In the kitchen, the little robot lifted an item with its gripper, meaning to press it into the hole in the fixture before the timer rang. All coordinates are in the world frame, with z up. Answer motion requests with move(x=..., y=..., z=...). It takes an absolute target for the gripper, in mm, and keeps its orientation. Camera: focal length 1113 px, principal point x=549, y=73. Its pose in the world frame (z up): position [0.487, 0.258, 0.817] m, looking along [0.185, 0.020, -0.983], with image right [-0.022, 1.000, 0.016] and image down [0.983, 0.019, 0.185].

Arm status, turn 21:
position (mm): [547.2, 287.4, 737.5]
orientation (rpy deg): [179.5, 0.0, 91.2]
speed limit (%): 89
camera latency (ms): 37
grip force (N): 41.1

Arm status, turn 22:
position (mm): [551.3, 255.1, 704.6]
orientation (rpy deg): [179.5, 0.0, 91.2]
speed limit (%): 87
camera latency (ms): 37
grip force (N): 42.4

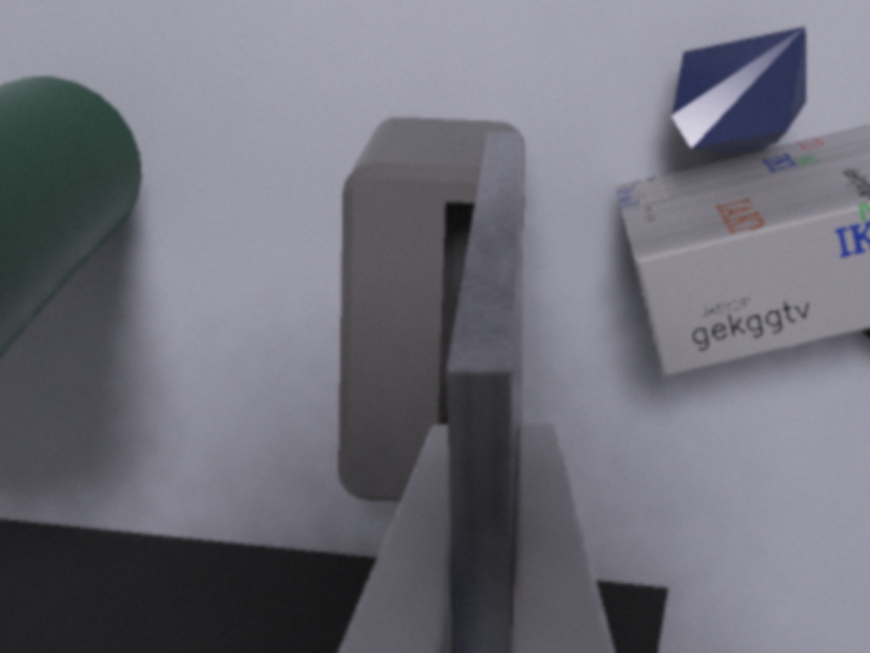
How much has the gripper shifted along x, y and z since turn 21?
[4.1, -32.3, -32.9]
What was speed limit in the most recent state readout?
87%
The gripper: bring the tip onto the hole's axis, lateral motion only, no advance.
move(x=562.6, y=247.8, z=704.6)
